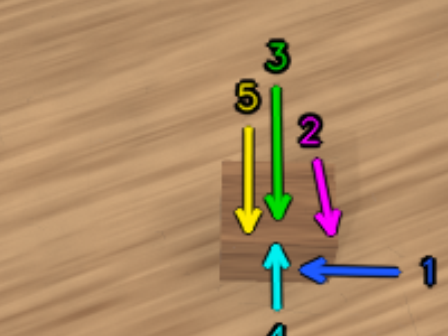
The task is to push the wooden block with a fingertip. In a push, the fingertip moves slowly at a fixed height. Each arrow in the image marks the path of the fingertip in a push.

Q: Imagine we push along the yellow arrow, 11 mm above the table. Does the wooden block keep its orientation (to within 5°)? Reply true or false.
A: false
